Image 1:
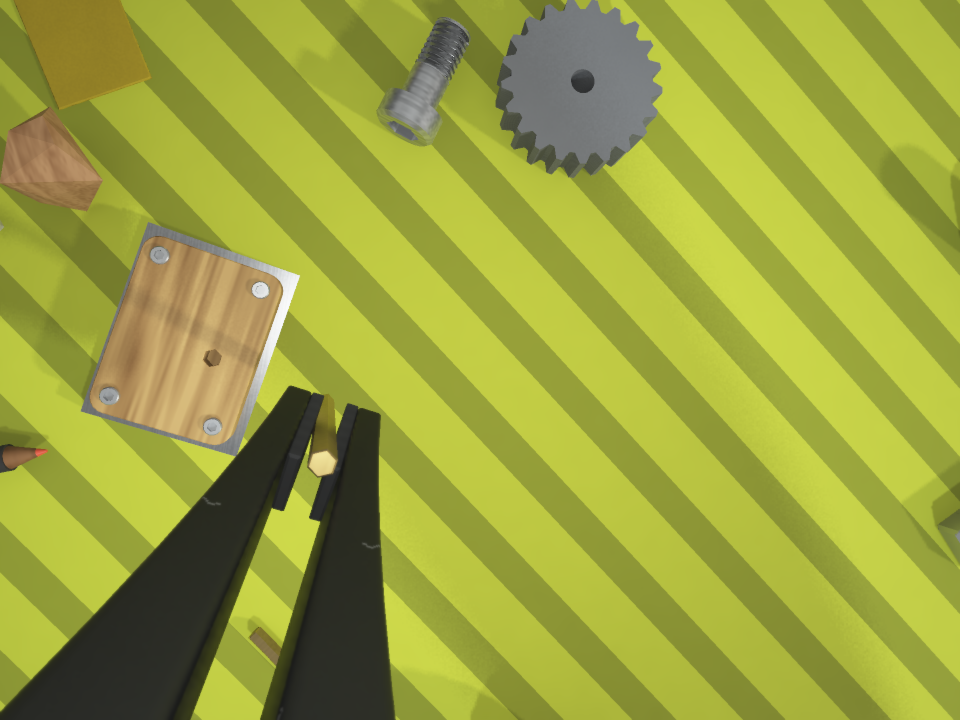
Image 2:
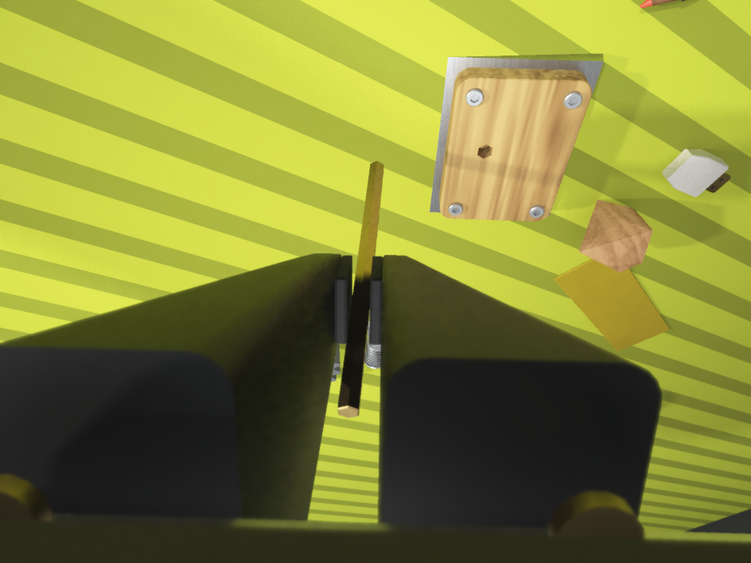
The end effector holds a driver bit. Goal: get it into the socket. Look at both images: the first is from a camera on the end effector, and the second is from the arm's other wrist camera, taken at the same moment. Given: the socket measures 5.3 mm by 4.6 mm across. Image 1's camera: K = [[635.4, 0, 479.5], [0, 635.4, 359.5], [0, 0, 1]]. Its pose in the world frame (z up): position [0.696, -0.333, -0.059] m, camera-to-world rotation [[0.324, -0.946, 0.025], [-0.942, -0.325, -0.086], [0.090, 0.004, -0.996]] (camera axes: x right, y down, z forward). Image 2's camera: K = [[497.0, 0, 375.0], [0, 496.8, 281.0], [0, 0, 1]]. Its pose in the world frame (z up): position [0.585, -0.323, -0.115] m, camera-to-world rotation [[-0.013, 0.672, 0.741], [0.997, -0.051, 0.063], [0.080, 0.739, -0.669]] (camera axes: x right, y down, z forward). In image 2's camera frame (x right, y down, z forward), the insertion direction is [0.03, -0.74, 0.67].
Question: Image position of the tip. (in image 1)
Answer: (325, 401)
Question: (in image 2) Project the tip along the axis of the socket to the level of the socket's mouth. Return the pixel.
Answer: (378, 146)
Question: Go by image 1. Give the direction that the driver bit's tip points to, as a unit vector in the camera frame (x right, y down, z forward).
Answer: [-0.23, -0.05, 0.97]
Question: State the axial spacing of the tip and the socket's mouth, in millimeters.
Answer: 11.4
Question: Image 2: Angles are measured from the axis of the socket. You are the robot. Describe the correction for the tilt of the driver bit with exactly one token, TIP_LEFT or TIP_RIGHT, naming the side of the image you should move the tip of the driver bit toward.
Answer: TIP_LEFT
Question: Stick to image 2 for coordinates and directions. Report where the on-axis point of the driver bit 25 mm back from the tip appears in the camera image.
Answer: (370, 219)
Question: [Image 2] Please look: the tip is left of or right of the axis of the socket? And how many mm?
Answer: 34.3 mm left
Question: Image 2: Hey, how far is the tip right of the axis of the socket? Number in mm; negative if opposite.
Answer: -34.3
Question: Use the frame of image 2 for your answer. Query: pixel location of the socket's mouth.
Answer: (485, 152)
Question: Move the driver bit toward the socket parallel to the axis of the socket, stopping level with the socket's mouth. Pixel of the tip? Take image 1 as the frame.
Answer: (327, 397)
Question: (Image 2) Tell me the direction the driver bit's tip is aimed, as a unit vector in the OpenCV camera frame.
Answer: [0.07, -0.74, 0.67]
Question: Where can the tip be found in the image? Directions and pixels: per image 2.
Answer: (377, 166)
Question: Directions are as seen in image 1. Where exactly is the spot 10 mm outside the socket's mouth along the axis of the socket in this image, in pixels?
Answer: (204, 359)
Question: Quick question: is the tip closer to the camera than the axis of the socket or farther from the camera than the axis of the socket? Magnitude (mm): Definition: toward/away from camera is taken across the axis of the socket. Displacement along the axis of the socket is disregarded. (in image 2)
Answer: 6.4 mm closer
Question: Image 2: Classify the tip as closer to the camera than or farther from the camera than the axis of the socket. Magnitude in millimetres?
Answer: 6.4 mm closer
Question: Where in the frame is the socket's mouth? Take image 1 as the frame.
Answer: (211, 357)
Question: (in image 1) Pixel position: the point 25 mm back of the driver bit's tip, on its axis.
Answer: (324, 413)
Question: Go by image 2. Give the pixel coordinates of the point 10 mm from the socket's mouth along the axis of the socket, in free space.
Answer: (489, 170)
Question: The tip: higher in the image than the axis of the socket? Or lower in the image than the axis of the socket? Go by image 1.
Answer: lower
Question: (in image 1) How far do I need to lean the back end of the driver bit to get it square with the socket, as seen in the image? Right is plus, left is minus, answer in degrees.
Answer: -2°
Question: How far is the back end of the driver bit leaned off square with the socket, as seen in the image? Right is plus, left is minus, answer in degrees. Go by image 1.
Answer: 2°
